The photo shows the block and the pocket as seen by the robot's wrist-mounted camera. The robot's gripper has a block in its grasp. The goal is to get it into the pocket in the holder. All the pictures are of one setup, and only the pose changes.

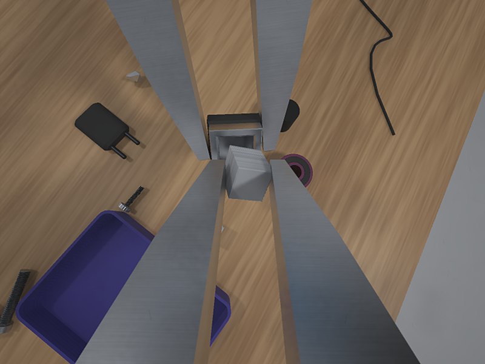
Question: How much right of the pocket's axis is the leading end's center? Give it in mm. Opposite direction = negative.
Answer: 2.1
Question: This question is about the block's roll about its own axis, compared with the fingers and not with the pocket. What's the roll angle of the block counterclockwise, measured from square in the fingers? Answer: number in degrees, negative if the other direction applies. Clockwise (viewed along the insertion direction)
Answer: -17
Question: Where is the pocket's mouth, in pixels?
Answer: x=236, y=153

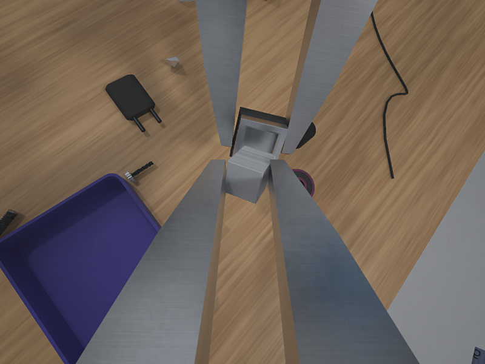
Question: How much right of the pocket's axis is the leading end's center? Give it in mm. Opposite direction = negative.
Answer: -1.8
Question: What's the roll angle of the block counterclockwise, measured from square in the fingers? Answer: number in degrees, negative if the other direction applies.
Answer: -11
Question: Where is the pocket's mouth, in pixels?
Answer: x=258, y=146

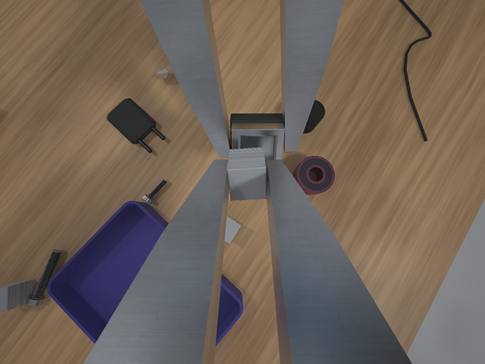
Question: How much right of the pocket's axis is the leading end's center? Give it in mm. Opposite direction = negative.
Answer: -6.2
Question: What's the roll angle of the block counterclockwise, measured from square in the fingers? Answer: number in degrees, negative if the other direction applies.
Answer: 4
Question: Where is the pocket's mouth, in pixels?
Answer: x=257, y=152

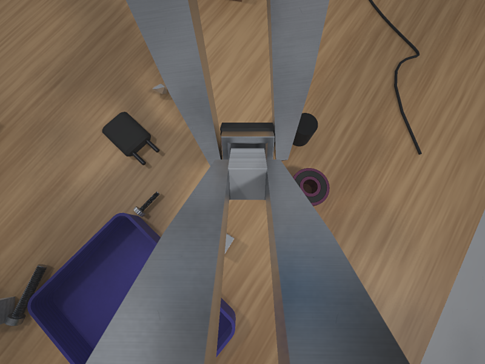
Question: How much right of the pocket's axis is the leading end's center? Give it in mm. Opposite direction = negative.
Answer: 0.0
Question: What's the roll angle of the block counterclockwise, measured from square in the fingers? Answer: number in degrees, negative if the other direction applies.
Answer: 0
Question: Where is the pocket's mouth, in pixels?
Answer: x=247, y=160

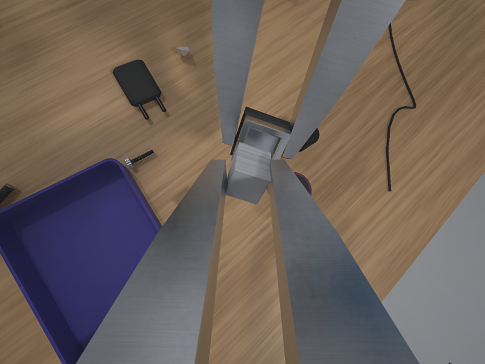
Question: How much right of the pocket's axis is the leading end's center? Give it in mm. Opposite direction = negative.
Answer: -6.0
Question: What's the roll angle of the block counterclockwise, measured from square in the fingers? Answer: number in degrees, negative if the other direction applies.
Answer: -20
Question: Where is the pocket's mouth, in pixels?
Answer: x=259, y=148

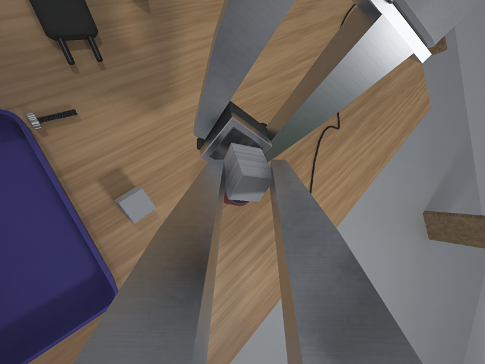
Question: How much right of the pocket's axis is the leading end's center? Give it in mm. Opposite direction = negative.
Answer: 1.1
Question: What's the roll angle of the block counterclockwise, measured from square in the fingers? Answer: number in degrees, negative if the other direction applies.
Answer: -25
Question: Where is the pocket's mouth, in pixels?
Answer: x=236, y=151

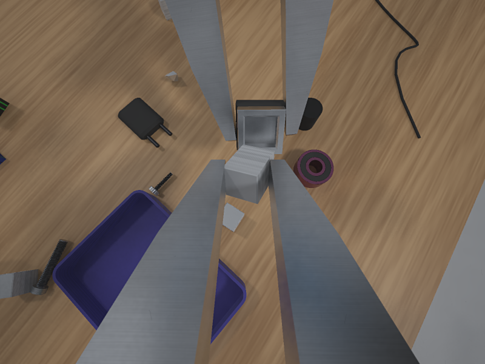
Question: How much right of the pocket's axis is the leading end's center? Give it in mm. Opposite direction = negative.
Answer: -3.3
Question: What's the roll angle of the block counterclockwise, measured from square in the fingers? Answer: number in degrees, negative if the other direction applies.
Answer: 2
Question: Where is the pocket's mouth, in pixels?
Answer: x=260, y=133

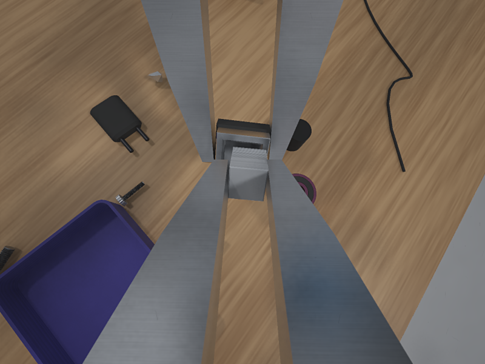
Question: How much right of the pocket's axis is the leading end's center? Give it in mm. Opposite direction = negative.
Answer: 4.6
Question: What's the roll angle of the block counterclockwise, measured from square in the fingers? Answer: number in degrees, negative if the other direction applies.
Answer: -5
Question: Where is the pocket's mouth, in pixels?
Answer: x=240, y=159
